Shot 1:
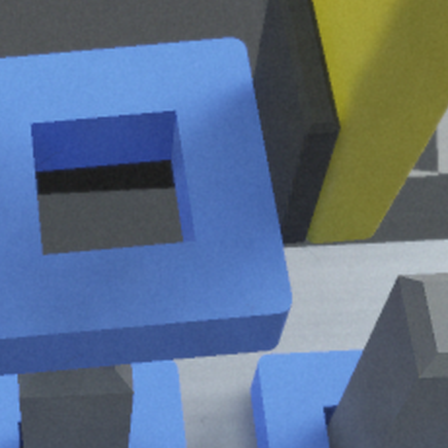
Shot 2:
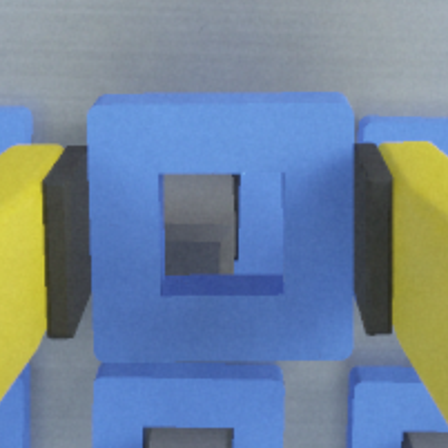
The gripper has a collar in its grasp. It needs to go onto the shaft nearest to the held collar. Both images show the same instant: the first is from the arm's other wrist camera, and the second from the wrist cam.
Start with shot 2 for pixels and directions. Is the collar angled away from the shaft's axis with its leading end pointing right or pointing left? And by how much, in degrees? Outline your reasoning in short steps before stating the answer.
Leading end at x=223, y=216
10 mm back along its center line: x=221, y=239
If it were straight, that would be at x=223, y=235
The difference has a component of 2.0 px left
At about 10.63 px/mm, that's 2.0 / 10.63 = 0.2 mm
Its tail end leans asin(0.2 / 10) = 1° that way, so its leading end points right
Final answer: Right, 1°
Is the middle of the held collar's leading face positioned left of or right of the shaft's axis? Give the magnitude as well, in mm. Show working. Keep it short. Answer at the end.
Leading end at x=223, y=216, shaft at x=187, y=272
Gap along the axis ≈ 6.1 mm
Pushed straight on, it lands at x=223, y=206
Its miss has a component of 36.1 px right
Scale that way ≈ 9.54 px/mm
Offset = 36.1 / 9.54 = 3.8 mm
Final answer: Right, 3.8 mm
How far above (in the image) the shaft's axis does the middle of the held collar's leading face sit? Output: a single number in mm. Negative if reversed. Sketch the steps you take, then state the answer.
Leading end at x=223, y=216, shaft at x=187, y=272
Gap along the axis ≈ 6.1 mm
Pushed straight on, it lands at x=223, y=206
Its miss has a component of 65.6 px up in the image
Scale that way ≈ 9.41 px/mm
Offset = 65.6 / 9.41 = 7.0 mm
Final answer: 7.0
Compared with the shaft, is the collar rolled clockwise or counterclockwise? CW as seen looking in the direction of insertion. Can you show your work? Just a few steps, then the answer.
Across its leading end, its midline runs from x=98, y=218 to x=347, y=215
Matched to the shaft, that would run from x=98, y=213 to x=347, y=220
So it's rolled about 2° counterclockwise
Final answer: Counterclockwise
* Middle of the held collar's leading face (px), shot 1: x=110, y=226
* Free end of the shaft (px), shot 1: x=73, y=334
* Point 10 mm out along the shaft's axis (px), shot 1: x=72, y=282
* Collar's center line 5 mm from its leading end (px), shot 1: x=110, y=199
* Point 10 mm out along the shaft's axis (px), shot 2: x=185, y=293
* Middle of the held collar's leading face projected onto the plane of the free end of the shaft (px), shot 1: x=108, y=259
